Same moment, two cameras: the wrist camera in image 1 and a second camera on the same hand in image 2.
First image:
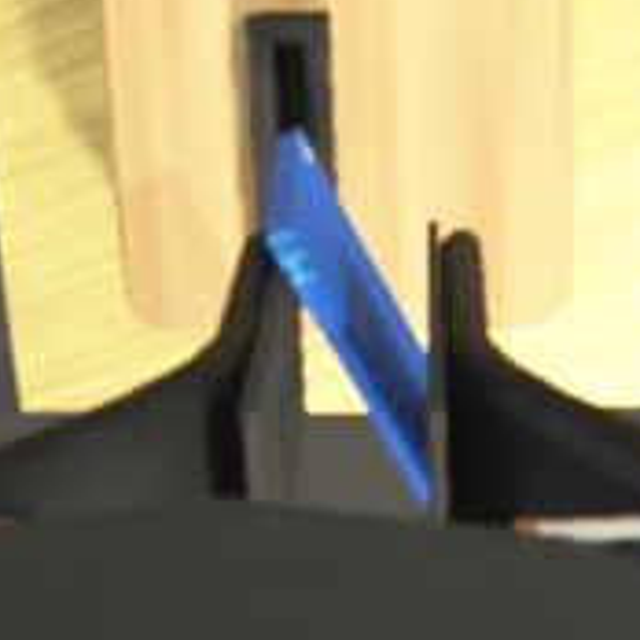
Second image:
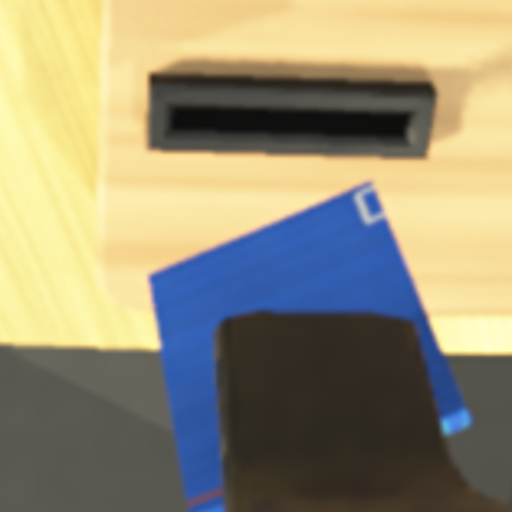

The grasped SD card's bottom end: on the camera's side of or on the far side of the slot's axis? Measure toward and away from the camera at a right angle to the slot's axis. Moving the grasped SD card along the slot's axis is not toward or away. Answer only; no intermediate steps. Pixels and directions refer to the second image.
far side
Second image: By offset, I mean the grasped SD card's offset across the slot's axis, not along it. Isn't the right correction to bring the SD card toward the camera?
Yes
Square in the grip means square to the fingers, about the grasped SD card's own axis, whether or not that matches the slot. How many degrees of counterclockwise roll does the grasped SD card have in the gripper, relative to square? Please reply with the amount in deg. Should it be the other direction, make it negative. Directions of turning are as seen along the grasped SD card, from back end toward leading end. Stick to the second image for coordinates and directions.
26.7
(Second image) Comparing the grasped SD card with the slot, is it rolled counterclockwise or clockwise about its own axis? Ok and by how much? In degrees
26.5 degrees counterclockwise
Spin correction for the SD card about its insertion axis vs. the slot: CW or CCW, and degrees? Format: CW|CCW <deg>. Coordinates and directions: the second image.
CW 26.5
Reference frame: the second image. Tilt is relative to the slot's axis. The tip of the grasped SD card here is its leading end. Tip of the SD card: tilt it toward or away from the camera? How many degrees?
Away, 5.3°
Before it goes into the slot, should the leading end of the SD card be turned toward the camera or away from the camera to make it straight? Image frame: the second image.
away
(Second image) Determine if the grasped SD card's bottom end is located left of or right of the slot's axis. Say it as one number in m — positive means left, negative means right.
0.0047
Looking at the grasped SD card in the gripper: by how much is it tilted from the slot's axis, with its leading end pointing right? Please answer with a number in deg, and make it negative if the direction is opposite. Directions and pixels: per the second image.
-5.5
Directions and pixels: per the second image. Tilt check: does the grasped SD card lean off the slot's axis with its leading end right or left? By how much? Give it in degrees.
5.5 degrees left
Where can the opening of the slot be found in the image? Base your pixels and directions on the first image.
(293, 169)
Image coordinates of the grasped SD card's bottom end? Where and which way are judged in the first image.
(353, 246)
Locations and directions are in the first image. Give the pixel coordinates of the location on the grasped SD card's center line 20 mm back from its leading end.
(358, 319)
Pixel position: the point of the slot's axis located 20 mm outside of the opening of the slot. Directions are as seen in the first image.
(273, 250)
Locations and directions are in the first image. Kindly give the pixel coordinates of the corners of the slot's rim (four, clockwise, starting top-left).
(270, 45), (303, 44), (315, 286), (284, 286)
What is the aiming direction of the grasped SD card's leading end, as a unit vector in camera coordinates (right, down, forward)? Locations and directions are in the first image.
[-0.08, -0.13, 0.99]
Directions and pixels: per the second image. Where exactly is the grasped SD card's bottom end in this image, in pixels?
(261, 233)
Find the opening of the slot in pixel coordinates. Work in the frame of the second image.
(292, 125)
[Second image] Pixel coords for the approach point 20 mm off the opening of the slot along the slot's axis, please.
(312, 232)
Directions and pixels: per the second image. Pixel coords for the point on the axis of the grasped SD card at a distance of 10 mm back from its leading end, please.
(280, 299)
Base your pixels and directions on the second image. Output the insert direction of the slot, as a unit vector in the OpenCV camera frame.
[0.00, -0.47, 0.89]
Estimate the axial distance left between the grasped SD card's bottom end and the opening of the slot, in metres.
0.0112
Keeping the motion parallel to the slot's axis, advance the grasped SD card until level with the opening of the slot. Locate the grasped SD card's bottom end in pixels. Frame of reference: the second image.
(254, 174)
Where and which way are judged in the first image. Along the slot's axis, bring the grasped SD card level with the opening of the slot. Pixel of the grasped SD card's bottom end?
(358, 201)
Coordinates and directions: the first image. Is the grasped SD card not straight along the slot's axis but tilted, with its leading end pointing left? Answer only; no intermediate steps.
yes
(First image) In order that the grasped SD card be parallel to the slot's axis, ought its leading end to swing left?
no
